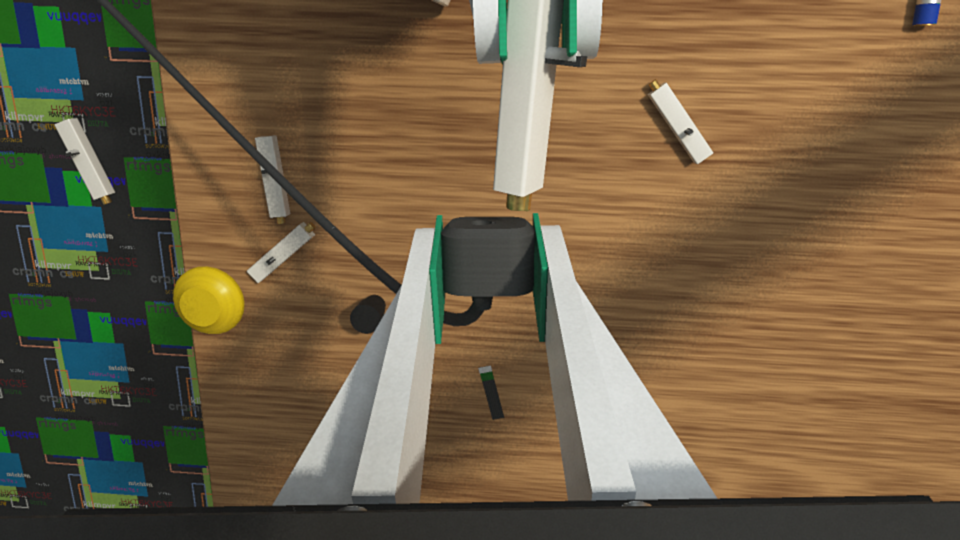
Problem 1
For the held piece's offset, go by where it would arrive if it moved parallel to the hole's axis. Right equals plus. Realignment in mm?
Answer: -8.3 mm
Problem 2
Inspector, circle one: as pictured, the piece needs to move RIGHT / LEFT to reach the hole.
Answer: Left
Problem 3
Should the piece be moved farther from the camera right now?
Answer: Yes
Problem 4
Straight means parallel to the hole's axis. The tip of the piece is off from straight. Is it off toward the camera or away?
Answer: away
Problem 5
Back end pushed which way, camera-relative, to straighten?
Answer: Away from the camera.
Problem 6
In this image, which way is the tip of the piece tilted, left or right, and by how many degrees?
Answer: Left, 5 degrees
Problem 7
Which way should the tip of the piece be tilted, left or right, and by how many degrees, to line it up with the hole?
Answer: Right, 5 degrees
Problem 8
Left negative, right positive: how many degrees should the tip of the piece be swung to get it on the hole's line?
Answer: 5°
